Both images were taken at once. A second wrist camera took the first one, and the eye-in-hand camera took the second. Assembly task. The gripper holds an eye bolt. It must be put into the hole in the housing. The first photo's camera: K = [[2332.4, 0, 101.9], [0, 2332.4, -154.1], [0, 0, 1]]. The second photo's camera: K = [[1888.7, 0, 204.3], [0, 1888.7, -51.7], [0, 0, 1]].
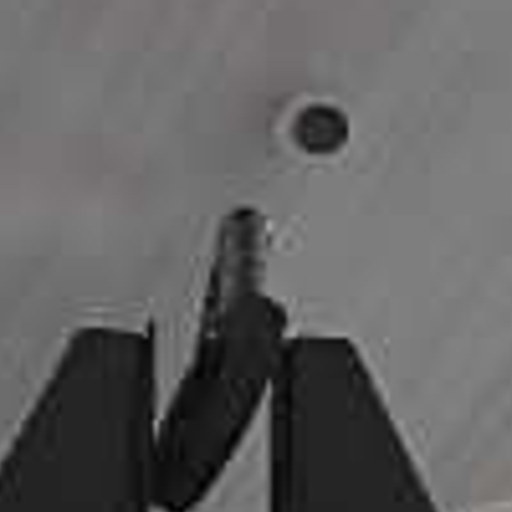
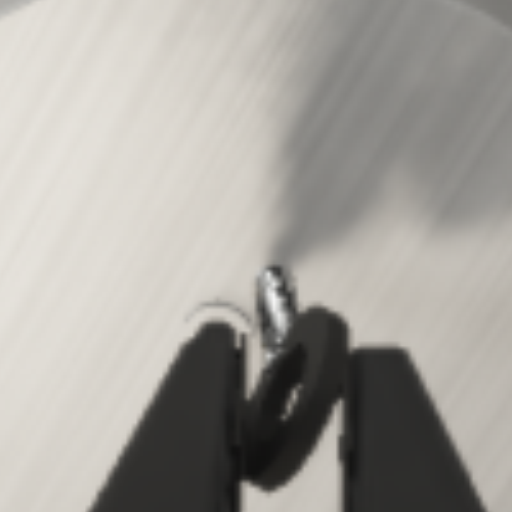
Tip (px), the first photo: [246, 228]
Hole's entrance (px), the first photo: [320, 129]
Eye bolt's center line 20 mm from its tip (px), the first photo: [217, 379]
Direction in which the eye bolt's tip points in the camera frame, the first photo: [0.15, -0.37, 0.92]
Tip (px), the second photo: [273, 282]
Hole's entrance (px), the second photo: [216, 339]
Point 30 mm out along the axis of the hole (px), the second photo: [197, 507]
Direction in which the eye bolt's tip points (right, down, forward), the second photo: [-0.04, -0.26, 0.97]
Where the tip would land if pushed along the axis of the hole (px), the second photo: [273, 271]
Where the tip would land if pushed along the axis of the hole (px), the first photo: [246, 212]

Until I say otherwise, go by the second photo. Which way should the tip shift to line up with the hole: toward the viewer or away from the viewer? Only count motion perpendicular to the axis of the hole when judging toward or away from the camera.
Away

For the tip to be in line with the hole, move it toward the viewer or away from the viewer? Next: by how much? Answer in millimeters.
Away, 8 mm

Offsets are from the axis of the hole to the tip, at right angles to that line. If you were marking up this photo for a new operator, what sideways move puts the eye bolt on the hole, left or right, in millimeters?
Left, 5 mm

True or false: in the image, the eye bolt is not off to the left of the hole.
True

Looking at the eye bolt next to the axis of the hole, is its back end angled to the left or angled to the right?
Right

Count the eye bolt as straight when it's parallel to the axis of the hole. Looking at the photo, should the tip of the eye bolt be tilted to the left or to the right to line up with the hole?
To the right.

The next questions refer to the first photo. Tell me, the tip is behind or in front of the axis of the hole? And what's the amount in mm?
Behind, 7 mm

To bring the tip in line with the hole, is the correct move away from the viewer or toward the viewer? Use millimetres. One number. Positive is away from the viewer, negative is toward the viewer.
-7
